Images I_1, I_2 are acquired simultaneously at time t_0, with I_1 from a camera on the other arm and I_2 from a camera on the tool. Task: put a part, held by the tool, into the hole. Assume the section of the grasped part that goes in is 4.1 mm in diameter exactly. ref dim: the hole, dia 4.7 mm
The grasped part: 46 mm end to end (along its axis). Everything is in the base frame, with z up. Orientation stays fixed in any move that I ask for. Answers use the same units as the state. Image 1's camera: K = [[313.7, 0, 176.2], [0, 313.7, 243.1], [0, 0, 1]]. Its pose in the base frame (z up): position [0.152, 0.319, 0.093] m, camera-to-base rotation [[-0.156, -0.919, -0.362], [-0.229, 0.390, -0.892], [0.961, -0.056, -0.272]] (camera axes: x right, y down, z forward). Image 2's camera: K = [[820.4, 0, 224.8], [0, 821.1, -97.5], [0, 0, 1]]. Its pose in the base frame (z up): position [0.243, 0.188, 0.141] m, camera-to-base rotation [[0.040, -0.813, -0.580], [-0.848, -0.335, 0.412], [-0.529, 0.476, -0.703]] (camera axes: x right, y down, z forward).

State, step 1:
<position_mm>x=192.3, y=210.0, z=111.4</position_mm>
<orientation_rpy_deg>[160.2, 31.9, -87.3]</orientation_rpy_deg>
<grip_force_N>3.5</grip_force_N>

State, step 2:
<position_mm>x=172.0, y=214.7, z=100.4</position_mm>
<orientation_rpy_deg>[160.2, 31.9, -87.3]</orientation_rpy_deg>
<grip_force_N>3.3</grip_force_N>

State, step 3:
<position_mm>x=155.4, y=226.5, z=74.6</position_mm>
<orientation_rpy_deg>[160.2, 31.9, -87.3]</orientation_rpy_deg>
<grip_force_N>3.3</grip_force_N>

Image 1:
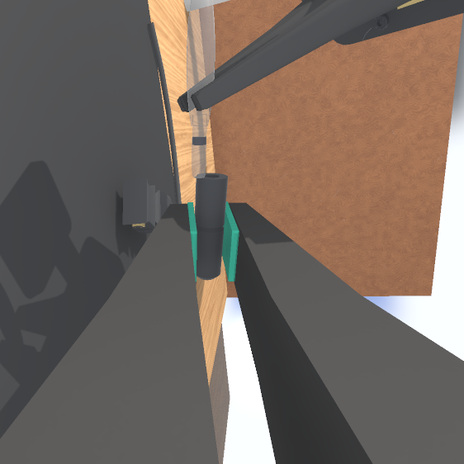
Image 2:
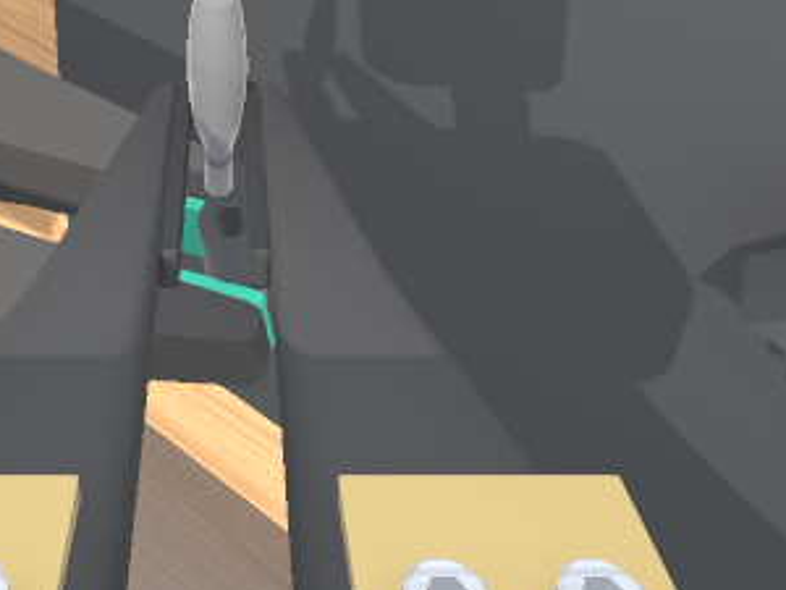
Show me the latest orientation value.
[160.2, 31.9, -87.3]
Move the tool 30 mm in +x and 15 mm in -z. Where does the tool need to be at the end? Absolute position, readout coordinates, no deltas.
x=185.4, y=226.5, z=59.6
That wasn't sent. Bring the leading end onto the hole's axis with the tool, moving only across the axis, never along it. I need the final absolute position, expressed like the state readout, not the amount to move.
x=154.8, y=222.2, z=78.0
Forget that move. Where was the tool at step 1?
x=192.3, y=210.0, z=111.4
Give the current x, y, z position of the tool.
x=155.4, y=226.5, z=74.6
